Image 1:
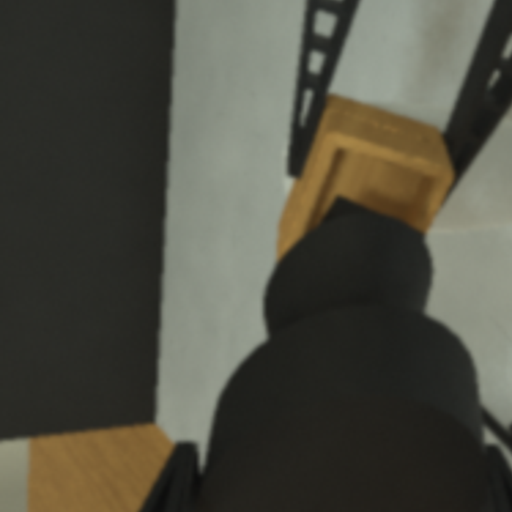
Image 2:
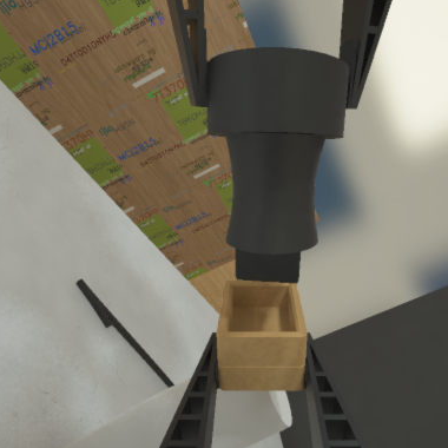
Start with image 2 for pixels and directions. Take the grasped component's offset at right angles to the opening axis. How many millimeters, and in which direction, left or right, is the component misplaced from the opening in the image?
3.5 mm, right
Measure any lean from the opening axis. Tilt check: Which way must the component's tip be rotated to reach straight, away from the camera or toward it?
The tip must be rotated 8° away from the camera.
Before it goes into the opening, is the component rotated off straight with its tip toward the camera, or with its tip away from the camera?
It's rotated with its tip toward the camera.
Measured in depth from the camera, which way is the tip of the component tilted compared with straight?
Toward the camera
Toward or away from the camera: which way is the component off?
Away from the camera
